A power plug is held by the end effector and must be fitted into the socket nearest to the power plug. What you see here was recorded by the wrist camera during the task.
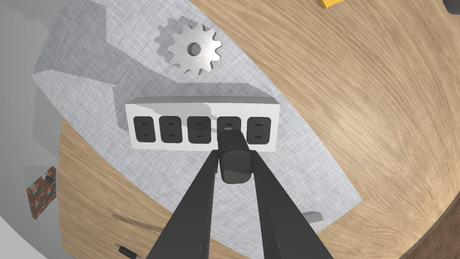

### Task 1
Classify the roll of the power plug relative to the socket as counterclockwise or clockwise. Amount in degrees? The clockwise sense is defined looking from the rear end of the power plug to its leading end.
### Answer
0 degrees
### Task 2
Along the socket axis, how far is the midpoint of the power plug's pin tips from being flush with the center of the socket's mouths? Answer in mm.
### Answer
Can't tell exactly from this far: probably 6 to 27 mm. A closer look would help.
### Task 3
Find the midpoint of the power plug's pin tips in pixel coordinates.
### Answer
(228, 134)
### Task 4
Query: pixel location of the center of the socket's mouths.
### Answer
(228, 130)
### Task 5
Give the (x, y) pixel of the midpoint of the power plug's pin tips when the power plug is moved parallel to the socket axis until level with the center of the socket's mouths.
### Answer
(228, 130)
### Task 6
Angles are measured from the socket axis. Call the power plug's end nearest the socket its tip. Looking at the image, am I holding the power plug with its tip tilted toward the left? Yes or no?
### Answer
Yes
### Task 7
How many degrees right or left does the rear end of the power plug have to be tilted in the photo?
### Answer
6° left.
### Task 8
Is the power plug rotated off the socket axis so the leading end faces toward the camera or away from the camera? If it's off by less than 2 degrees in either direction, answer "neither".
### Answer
neither
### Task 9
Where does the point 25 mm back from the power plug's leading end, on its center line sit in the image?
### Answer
(231, 146)
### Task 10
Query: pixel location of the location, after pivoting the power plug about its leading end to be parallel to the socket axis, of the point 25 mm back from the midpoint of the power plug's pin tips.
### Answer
(227, 146)
